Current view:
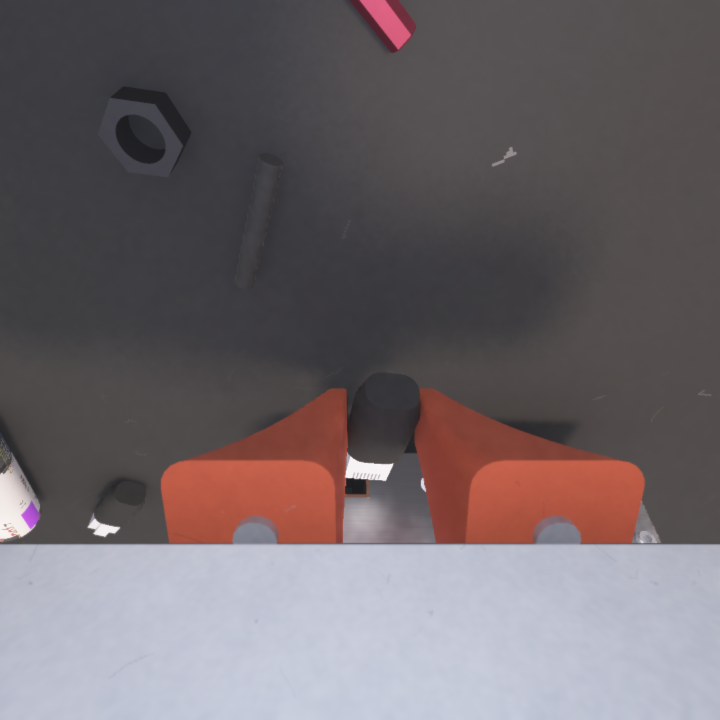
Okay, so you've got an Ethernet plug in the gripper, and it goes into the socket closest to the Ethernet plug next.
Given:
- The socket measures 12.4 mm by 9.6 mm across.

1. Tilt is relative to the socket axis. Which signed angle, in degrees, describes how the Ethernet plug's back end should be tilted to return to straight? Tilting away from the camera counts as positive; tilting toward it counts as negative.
+3°
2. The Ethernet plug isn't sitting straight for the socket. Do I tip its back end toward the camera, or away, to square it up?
Away
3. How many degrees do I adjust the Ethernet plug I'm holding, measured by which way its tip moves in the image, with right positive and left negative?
5°
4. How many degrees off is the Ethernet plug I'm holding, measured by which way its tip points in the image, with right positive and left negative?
-5°
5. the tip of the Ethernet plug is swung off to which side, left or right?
left
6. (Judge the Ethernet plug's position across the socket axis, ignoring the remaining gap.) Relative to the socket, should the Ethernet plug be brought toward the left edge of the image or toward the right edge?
It should be brought toward the left edge.
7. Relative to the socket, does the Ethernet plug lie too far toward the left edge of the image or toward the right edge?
It lies too far toward the right edge.
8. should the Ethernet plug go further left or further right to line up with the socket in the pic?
further left
